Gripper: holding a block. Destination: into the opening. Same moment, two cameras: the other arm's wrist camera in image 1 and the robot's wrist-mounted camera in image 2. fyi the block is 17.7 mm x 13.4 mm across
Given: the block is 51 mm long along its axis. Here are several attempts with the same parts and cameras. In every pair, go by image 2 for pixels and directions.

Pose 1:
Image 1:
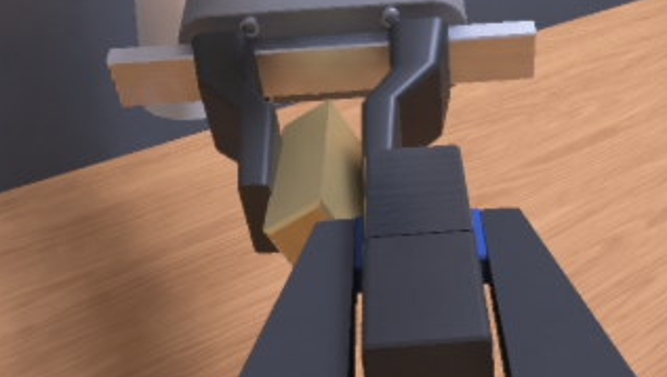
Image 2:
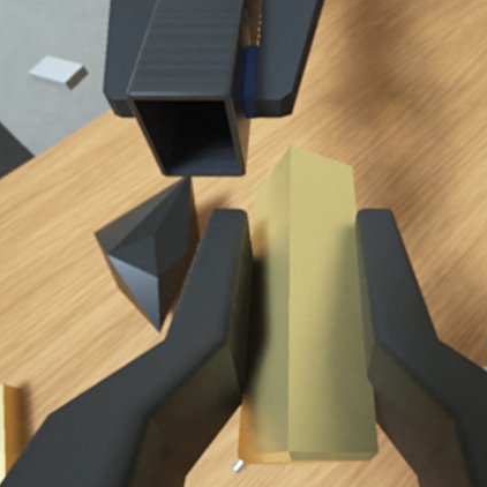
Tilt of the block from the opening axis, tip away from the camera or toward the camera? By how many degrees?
0°

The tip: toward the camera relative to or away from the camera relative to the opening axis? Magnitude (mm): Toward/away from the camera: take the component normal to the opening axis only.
away, 7 mm

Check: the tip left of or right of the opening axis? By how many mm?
right, 21 mm

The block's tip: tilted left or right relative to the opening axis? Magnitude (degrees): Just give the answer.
0°

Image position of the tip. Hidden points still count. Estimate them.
(300, 178)

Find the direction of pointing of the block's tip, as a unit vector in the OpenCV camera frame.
[-0.01, -0.86, 0.52]

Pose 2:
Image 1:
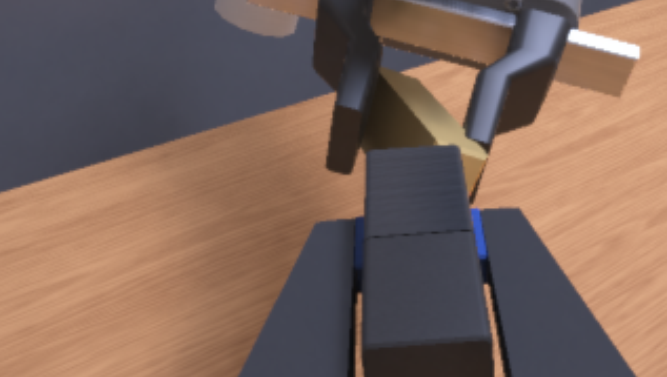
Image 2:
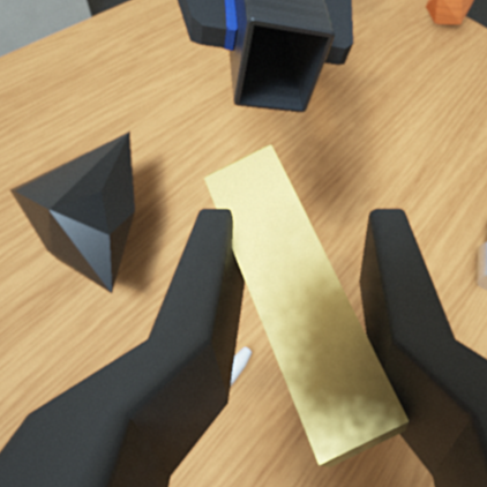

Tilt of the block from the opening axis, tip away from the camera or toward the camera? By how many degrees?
toward, 5°

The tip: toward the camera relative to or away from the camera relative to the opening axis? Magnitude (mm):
away, 7 mm

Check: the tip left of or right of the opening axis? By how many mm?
left, 9 mm

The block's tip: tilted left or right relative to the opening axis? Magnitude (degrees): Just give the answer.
left, 15°

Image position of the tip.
(250, 179)

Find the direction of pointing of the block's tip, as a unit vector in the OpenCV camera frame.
[-0.41, -0.83, 0.37]

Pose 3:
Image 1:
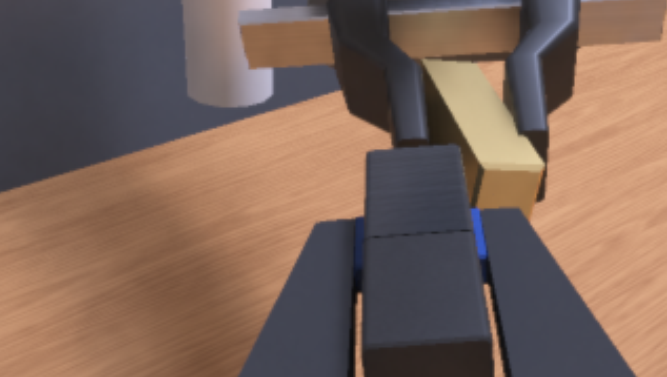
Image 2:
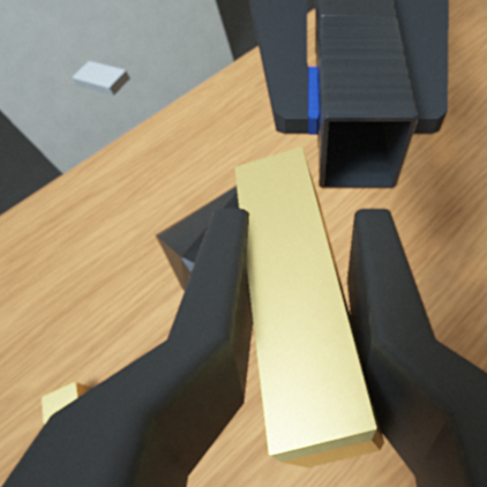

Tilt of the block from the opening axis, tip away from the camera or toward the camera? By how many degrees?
away, 3°

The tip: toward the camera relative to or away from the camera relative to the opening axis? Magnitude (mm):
away, 4 mm

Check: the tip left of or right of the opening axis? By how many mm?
left, 17 mm

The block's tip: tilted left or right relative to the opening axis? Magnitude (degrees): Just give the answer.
left, 11°

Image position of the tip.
(279, 182)

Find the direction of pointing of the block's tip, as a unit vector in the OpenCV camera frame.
[-0.18, -0.80, 0.57]

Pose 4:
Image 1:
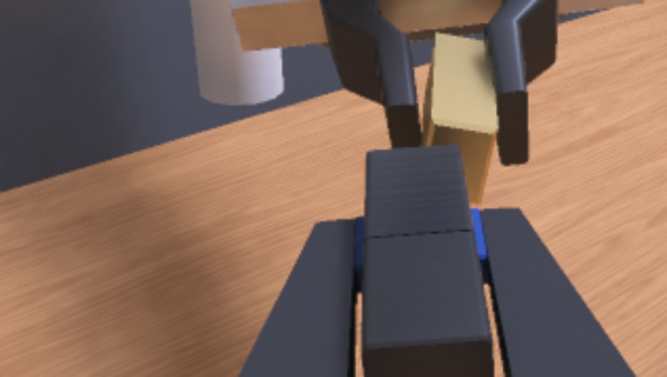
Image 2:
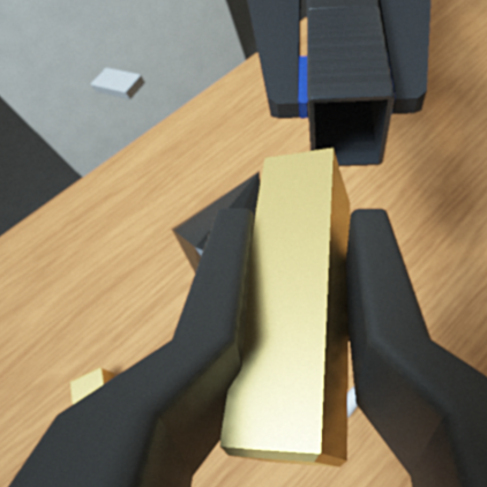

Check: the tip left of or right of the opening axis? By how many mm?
left, 9 mm

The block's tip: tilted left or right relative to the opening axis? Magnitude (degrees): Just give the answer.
right, 4°

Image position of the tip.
(310, 178)

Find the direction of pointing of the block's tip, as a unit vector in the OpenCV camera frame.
[0.07, -0.85, 0.52]
